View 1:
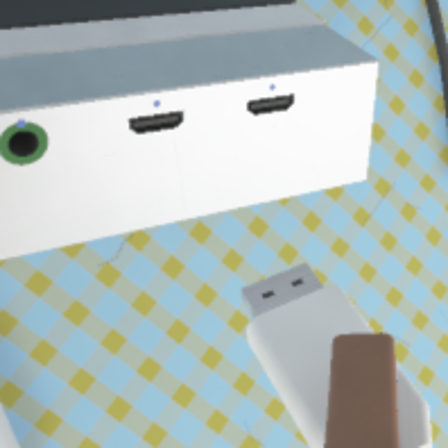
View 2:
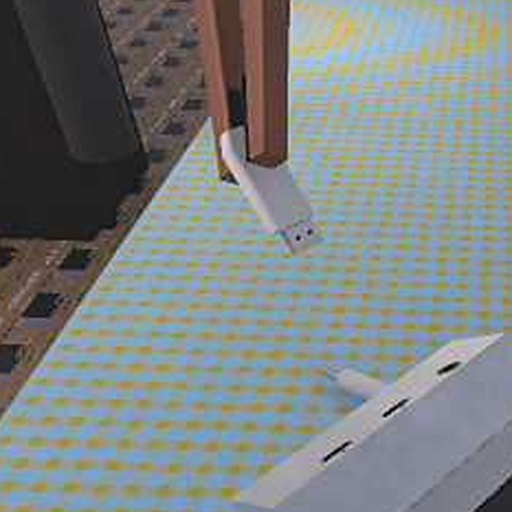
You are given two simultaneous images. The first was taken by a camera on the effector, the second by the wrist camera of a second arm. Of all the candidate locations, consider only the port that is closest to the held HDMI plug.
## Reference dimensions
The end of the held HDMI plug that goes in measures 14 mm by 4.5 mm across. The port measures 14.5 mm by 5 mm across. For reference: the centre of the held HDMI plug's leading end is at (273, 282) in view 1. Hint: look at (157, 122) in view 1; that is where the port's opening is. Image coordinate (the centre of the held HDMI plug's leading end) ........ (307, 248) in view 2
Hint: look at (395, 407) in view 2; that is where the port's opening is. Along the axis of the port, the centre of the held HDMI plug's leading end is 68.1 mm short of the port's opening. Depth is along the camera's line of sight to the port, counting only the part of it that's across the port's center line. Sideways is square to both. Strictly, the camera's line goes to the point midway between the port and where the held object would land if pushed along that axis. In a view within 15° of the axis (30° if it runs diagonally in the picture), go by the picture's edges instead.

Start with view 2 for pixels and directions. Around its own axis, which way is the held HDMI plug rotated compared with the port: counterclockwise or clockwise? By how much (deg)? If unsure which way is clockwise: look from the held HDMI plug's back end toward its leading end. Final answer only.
Counterclockwise, 9 deg

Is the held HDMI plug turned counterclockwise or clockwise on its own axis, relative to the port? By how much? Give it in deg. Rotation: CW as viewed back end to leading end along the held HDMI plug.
Counterclockwise, 9 deg

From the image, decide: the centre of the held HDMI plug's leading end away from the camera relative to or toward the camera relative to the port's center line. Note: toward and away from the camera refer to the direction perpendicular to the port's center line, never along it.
Away

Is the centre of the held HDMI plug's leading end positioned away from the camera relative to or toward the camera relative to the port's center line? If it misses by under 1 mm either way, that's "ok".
Away

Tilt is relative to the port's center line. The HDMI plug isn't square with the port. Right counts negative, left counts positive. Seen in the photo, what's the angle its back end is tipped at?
4°

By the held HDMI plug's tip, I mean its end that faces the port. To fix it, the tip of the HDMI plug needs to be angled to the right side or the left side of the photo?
It needs to be angled to the left side.

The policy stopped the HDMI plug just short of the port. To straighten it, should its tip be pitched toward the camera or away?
Its tip should be pitched away from the camera.
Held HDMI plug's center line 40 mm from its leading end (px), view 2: (245, 145)
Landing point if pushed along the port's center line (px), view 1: (156, 137)
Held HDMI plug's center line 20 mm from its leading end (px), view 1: (321, 354)
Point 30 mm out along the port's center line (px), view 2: (360, 339)
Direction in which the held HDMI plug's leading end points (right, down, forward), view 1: [-0.51, -0.54, 0.67]
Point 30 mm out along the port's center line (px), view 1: (201, 176)
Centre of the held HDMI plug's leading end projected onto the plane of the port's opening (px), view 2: (390, 407)

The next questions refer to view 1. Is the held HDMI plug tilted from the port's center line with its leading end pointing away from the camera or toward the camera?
Toward

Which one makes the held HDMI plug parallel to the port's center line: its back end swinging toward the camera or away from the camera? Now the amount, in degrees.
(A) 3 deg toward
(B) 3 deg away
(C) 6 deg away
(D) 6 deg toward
D
